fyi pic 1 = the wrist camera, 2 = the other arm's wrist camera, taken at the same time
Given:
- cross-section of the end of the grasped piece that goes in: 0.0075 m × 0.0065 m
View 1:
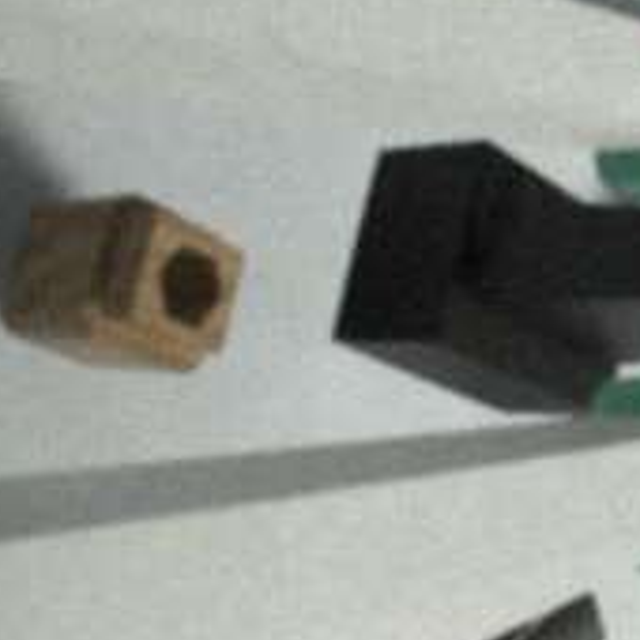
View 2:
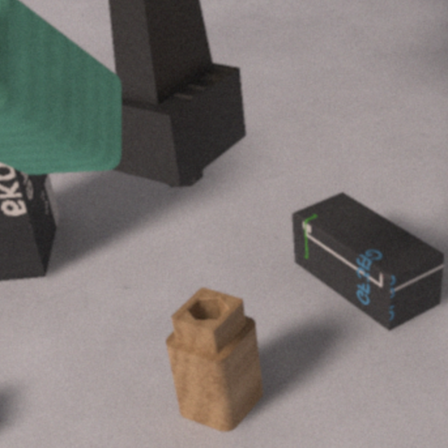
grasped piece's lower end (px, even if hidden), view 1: (400, 288)
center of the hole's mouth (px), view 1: (190, 285)
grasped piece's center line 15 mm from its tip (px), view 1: (528, 286)
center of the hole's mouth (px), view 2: (207, 308)
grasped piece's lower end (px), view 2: (182, 178)
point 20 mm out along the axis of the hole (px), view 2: (194, 221)
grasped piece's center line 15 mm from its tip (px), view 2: (169, 95)
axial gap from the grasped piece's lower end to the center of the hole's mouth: 29.8 mm
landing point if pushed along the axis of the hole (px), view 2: (203, 314)
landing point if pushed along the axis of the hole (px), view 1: (205, 288)
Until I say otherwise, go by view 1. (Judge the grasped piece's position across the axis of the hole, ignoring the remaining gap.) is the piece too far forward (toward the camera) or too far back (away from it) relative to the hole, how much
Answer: too far back, 1.9 mm
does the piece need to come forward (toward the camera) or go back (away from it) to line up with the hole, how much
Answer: forward, 1.9 mm
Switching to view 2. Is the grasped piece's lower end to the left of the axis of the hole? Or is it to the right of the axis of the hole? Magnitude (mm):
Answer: left, 1.0 mm
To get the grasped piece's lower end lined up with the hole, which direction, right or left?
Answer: right
